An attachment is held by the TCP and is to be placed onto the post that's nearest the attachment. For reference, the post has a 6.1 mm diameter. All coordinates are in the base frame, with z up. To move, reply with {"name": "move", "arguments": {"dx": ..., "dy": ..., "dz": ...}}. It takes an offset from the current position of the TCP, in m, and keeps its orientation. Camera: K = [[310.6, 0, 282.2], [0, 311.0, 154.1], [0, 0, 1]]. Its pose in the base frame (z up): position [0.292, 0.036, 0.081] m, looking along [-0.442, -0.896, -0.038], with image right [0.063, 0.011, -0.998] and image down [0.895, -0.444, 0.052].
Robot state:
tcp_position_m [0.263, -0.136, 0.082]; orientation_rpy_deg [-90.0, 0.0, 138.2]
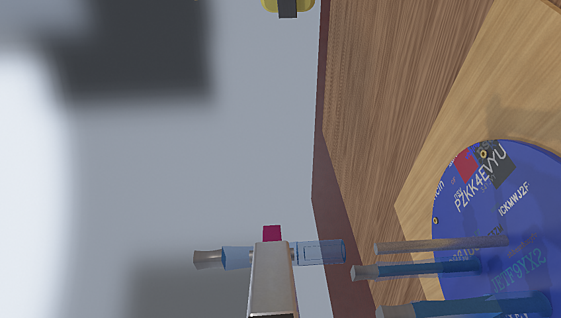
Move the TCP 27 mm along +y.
{"name": "move", "arguments": {"dx": 0.000, "dy": 0.027, "dz": 0.000}}
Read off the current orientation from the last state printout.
[-90.0, 0.0, 138.2]
